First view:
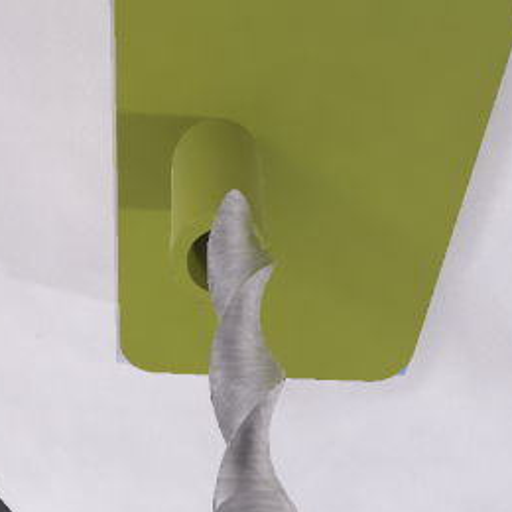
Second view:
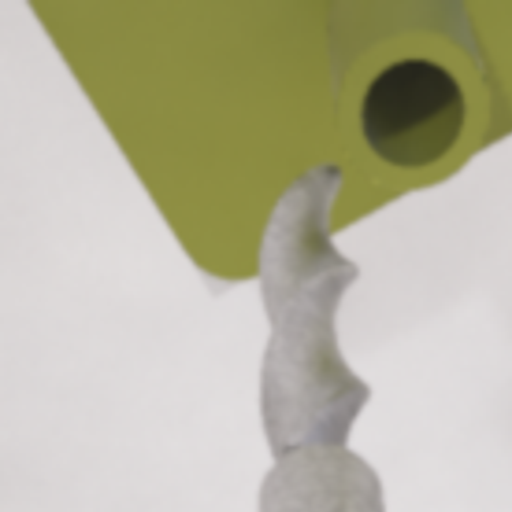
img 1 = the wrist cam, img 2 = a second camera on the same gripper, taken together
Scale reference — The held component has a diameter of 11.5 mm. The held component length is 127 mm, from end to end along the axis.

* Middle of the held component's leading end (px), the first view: (238, 222)
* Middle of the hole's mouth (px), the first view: (219, 261)
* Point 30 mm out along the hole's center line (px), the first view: (223, 359)
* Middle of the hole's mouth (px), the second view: (412, 114)
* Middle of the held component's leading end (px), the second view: (305, 200)
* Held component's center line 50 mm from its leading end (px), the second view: (315, 392)
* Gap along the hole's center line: 13 mm
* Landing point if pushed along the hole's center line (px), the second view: (303, 162)
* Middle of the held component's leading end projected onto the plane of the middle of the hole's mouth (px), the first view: (235, 184)
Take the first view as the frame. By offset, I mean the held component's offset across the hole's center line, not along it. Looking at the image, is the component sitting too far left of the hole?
No
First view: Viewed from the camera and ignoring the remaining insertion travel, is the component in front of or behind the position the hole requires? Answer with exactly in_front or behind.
in_front
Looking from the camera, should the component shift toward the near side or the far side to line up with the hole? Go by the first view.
Far side
